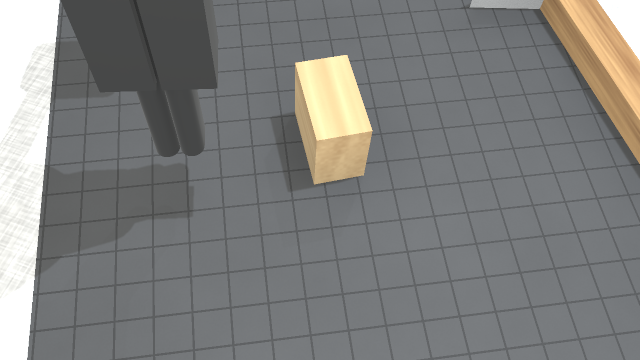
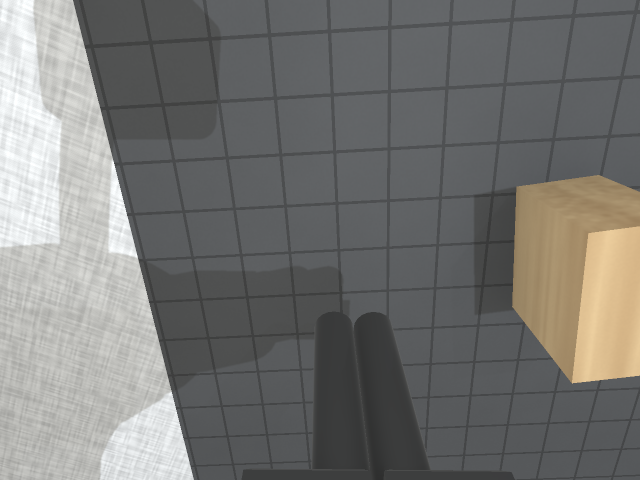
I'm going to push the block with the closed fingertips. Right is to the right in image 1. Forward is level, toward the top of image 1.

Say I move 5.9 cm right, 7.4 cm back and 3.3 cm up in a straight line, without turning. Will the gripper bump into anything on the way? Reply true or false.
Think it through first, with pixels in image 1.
Path of the gripper's tip: (181, 139) to (312, 264)
Height above the table: 3.2 cm to 6.5 cm
Nothing is in the way.
Answer: false
